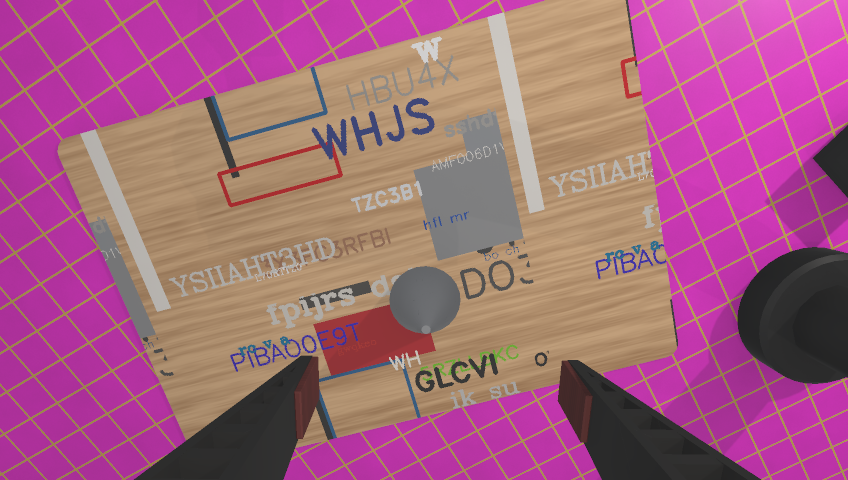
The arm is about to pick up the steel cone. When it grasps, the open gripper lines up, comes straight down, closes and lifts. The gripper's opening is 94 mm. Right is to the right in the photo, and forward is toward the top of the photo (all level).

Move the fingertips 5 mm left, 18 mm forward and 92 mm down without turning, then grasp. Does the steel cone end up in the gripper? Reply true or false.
false

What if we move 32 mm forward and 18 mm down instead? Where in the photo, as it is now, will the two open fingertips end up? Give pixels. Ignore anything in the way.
(325, 284) and (550, 288)

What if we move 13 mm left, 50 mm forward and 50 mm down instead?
(311, 227) and (506, 231)

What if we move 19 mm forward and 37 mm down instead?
(335, 296) and (536, 300)

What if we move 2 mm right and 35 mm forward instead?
(319, 292) and (571, 297)

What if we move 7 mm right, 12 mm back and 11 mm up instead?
(331, 422) and (584, 425)

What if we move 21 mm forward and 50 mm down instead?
(340, 283) and (529, 287)

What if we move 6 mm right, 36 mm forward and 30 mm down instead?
(345, 266) and (557, 270)
